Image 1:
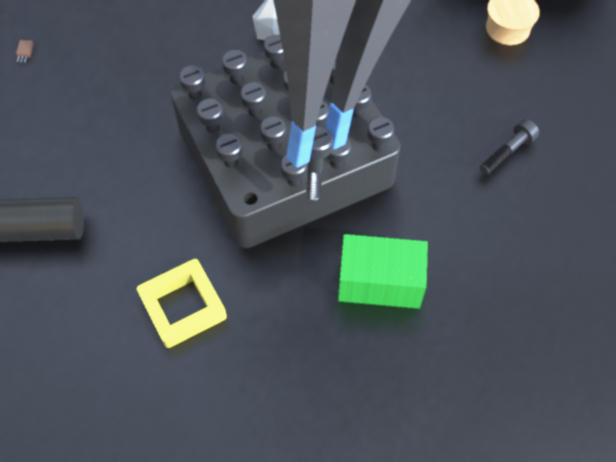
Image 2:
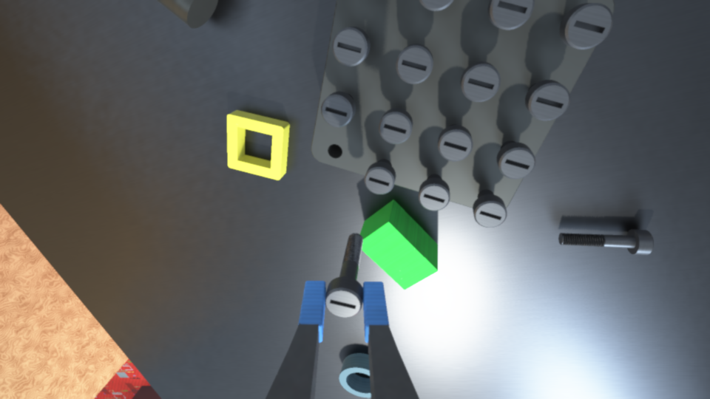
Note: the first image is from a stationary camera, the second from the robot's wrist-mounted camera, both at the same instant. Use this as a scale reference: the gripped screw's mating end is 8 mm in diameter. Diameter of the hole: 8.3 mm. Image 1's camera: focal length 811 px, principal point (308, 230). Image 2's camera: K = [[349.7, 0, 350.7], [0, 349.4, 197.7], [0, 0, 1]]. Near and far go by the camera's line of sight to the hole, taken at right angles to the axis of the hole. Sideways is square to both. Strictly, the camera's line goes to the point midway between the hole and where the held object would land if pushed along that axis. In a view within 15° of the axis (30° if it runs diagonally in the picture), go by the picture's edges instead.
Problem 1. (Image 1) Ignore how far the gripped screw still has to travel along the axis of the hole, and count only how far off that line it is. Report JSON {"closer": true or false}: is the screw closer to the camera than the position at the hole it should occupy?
{"closer": true}
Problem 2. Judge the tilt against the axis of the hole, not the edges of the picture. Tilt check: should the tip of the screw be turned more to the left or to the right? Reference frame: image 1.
right
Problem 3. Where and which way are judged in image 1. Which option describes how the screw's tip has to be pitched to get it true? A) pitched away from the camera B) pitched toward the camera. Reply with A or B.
A
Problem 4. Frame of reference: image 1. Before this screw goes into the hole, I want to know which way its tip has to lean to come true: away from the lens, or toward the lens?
Away from the lens
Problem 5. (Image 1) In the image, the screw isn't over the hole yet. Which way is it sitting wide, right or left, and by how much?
Right, 35.0 mm
